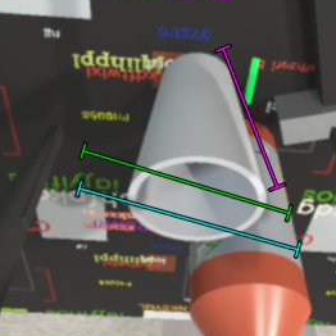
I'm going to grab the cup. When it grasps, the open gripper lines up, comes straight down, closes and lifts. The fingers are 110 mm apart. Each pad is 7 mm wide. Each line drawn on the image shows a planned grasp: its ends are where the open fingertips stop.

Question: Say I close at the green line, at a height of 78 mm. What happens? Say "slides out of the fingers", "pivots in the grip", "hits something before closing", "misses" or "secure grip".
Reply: secure grip
